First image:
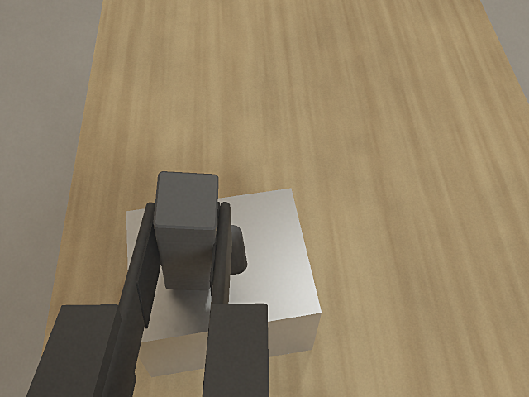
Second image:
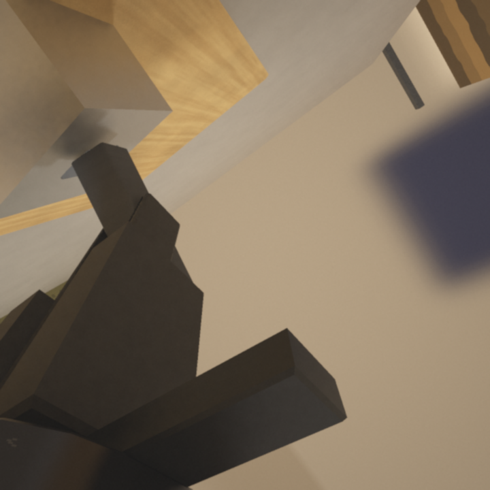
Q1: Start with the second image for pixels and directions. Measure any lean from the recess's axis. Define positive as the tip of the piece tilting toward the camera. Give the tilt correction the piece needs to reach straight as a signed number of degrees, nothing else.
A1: 5

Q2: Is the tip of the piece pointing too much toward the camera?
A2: No

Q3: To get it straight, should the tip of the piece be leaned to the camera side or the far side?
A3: Lean it 5° to the camera side.

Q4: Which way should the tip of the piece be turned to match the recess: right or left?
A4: Left

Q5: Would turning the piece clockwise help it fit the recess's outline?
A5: No.

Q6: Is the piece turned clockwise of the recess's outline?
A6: Yes.

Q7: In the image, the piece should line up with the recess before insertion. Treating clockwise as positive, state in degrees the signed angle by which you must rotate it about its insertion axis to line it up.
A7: -9°

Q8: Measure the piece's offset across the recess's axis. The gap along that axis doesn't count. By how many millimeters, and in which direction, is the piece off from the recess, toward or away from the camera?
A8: 12.5 mm toward the camera

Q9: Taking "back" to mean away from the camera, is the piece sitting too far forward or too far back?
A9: too far forward

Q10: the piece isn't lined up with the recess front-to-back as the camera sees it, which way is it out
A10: forward, toward the camera

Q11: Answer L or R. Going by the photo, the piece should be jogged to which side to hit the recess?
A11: L
